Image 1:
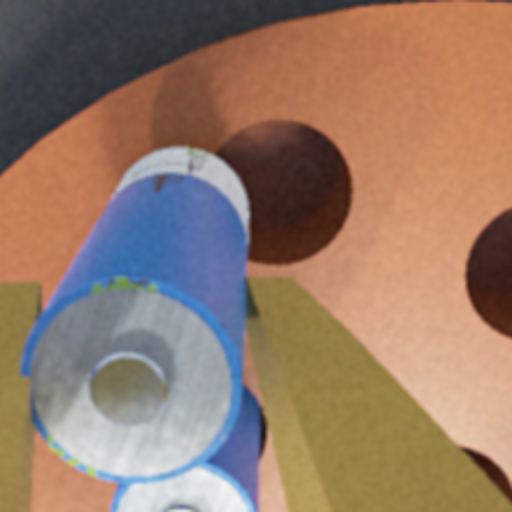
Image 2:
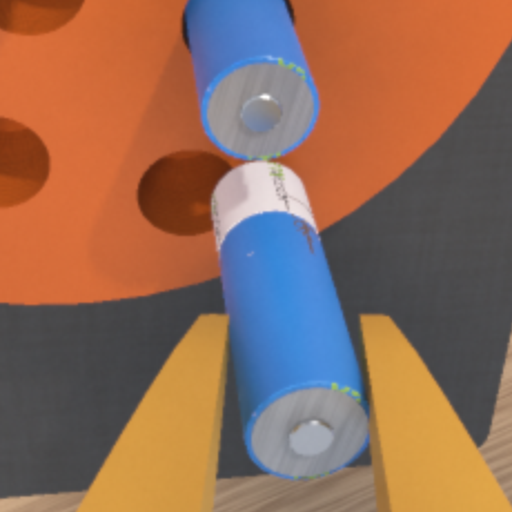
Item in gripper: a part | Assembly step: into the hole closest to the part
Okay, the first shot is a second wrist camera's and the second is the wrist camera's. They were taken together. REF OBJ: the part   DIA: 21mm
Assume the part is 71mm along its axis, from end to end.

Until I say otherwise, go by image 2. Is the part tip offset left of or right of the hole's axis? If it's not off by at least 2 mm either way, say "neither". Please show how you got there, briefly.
Tip at [258, 201], hole at [189, 194]
Gap along the axis ≈ 8.1 mm
Pushed straight in, it lands at [254, 181]
Its miss has a component of 66.1 px right
Scale that way ≈ 4.42 px/mm
Offset = 66.1 / 4.42 = 15.0 mm
Final answer: Right

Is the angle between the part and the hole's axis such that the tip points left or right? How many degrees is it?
0°

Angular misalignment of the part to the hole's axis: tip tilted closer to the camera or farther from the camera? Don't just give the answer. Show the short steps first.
If it were straight, the part would be seen about 36° from end-on
It's seen about 33° from end-on
Its back end leans 36 - 33 = 3° closer to the camera, so its tip points farther from the camera
Final answer: Farther
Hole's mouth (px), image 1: [277, 194]
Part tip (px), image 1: [180, 214]
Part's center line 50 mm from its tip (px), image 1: [149, 317]
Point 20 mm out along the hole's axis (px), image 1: [278, 216]
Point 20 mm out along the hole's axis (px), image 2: [195, 247]
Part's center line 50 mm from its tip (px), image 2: [291, 351]
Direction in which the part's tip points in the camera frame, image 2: [-0.14, -0.47, 0.87]
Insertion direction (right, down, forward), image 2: [-0.15, -0.51, 0.85]
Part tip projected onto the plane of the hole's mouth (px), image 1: [183, 205]
